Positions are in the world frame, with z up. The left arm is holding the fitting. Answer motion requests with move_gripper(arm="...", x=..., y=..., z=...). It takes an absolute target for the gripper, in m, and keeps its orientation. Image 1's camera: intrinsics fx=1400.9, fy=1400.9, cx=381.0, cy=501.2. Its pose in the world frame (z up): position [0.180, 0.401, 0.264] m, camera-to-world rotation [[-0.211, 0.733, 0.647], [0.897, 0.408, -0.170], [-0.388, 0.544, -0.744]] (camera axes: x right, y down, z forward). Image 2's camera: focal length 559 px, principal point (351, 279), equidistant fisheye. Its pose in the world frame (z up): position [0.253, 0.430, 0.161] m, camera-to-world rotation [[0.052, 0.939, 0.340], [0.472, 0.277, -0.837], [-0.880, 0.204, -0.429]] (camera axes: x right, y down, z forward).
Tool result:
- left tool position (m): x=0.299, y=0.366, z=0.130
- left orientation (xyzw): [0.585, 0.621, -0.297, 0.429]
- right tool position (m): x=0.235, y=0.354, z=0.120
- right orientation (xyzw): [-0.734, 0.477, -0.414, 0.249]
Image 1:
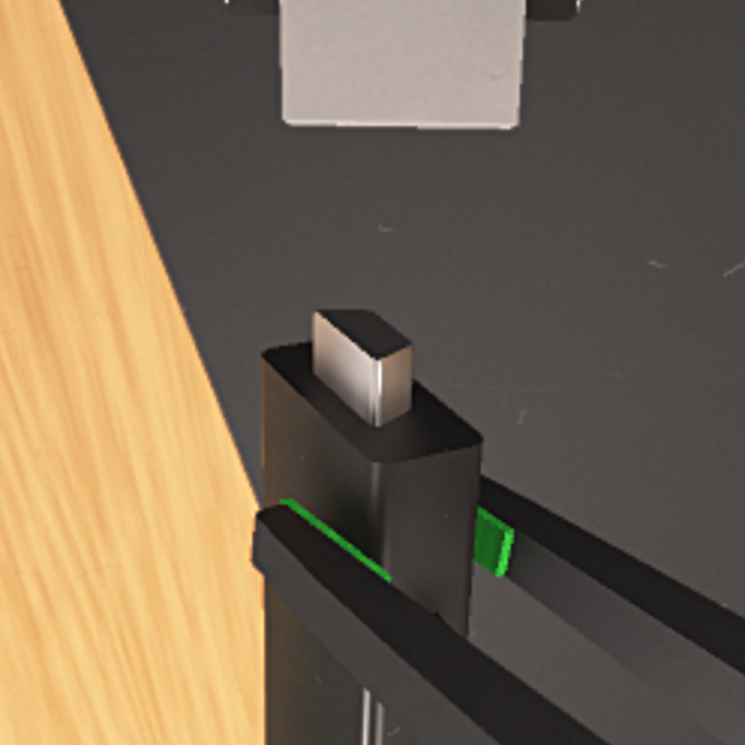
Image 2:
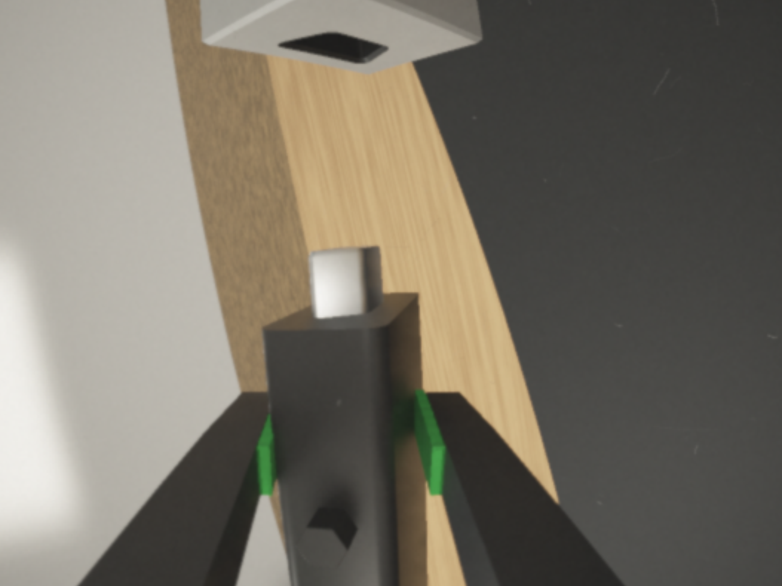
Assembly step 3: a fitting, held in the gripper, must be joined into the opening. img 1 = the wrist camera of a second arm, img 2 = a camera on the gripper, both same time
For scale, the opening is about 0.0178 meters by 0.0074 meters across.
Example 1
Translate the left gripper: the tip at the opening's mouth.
move_gripper(arm="left", x=0.271, y=0.358, z=0.125)
